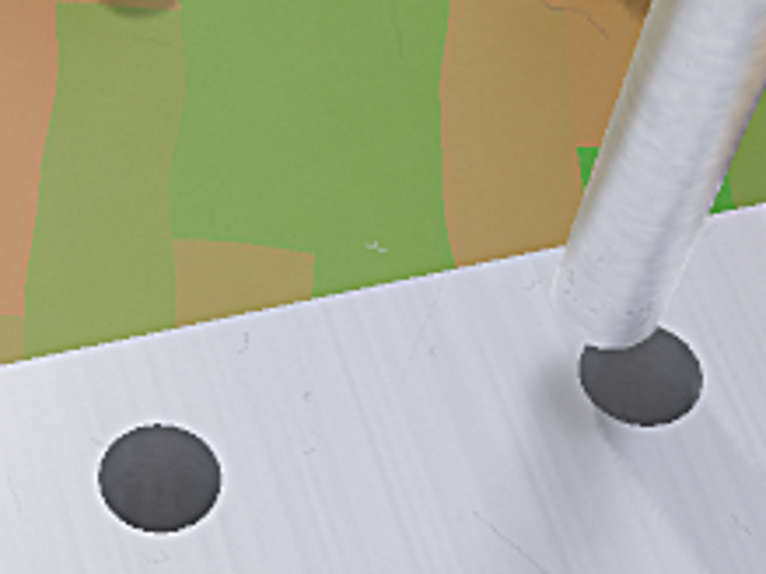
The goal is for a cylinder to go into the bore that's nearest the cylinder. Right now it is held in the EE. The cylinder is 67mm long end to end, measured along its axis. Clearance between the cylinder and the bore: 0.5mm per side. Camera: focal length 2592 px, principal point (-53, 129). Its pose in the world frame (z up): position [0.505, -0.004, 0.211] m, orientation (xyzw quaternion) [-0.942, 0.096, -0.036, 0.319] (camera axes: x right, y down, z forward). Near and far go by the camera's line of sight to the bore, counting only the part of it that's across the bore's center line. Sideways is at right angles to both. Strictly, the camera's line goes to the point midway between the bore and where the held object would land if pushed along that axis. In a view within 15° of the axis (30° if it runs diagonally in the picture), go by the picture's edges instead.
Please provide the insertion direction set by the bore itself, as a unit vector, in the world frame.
[0.07, 0.00, -1.00]
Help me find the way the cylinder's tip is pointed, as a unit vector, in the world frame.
[0.08, 0.12, -0.99]
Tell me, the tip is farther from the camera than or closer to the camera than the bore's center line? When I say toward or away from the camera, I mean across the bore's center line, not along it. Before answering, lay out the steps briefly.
Tip at (607, 298), bore at (640, 373)
Gap along the axis ≈ 6.4 mm
Pushed straight in, it lands at (594, 347)
Its miss has a component of 12.3 px farther from the camera
Scale that way ≈ 11.9 px/mm
Offset = 12.3 / 11.9 = 1.0 mm
Answer: Farther
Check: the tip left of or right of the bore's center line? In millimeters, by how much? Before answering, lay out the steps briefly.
Tip at (607, 298), bore at (640, 373)
Gap along the axis ≈ 6.4 mm
Pushed straight in, it lands at (594, 347)
Its miss has a component of 51.3 px left
Scale that way ≈ 14.68 px/mm
Offset = 51.3 / 14.68 = 3.5 mm
Answer: Left, 3.5 mm
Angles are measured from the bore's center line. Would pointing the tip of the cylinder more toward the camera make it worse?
No
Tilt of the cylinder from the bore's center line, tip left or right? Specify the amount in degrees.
Left, 3°
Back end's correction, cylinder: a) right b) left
b
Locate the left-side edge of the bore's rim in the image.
(580, 356)
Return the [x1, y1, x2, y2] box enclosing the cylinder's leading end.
[551, 249, 663, 348]
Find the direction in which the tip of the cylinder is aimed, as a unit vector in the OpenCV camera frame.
[0.05, 0.49, 0.87]
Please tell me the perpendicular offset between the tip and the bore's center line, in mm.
3.6 mm
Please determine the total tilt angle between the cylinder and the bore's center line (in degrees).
7°
